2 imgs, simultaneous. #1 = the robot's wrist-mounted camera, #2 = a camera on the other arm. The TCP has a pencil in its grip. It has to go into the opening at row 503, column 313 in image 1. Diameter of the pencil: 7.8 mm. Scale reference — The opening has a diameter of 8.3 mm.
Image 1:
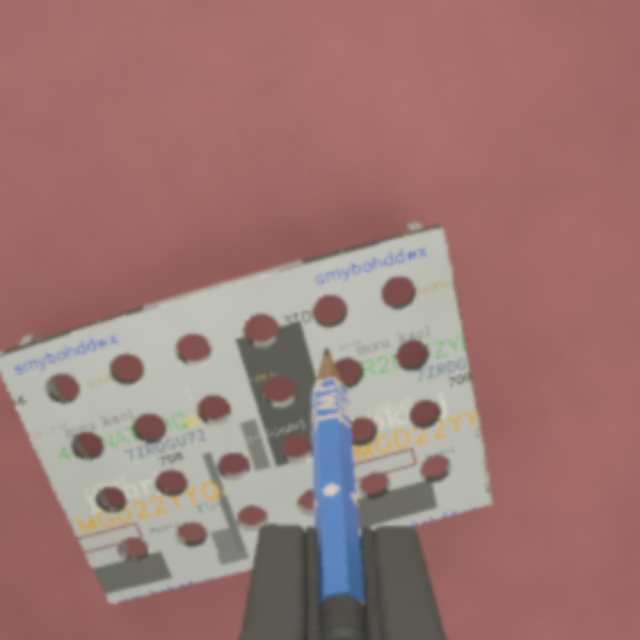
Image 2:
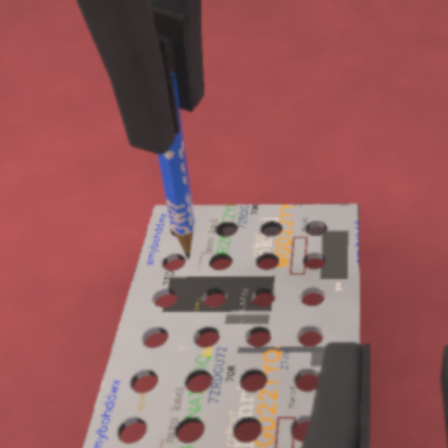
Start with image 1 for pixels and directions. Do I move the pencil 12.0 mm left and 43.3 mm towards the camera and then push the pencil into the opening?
No. That move goes the wrong way. Swing the pencil's tail end 7° right and 8° towards the camera, pivoting on its leading end. Shift the pencil 12.0 mm left and 43.3 mm away from the camera. Then guide it straight in.
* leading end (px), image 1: (326, 349)
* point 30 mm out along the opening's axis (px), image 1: (327, 573)
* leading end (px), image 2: (188, 258)
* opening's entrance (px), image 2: (312, 296)
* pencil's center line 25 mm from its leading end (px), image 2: (180, 210)
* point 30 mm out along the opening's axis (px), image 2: (306, 231)
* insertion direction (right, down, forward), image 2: [0.01, 0.65, 0.76]
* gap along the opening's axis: 5.0 mm
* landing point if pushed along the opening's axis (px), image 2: (191, 268)
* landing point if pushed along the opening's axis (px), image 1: (323, 341)

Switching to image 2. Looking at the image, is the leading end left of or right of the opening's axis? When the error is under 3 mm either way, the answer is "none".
left

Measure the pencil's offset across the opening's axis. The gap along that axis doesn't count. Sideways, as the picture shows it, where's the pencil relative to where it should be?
Too far left
